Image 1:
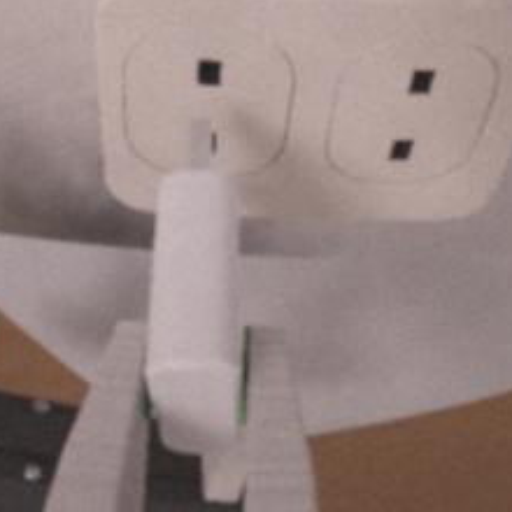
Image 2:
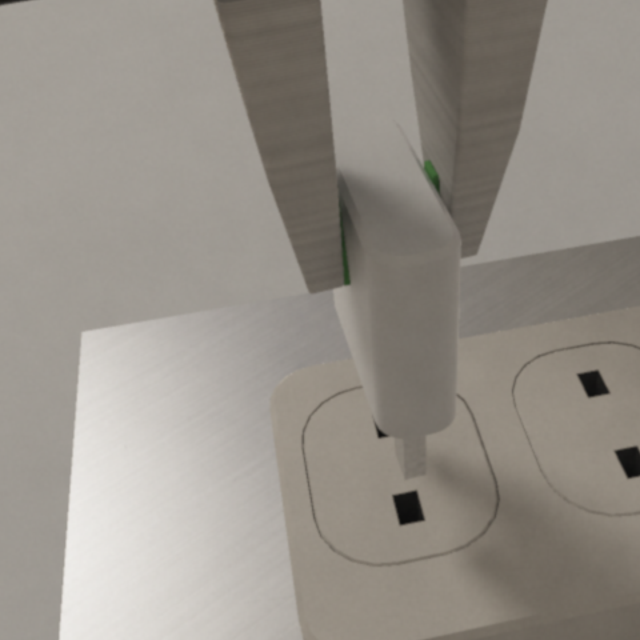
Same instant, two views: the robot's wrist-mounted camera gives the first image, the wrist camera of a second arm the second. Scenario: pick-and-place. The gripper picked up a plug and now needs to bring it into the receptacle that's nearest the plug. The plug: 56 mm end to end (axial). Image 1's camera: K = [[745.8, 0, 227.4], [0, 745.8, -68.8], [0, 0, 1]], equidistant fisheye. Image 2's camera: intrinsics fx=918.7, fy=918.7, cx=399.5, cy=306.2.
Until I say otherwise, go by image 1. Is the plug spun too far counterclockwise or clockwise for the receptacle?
Counterclockwise

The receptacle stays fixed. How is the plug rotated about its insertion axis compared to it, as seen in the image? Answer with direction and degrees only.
counterclockwise 4 degrees

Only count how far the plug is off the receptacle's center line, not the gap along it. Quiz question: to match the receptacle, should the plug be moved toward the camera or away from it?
Toward it

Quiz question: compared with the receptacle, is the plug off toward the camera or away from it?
Away from it

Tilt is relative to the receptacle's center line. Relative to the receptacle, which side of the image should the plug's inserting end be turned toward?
Right

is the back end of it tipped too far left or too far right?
right
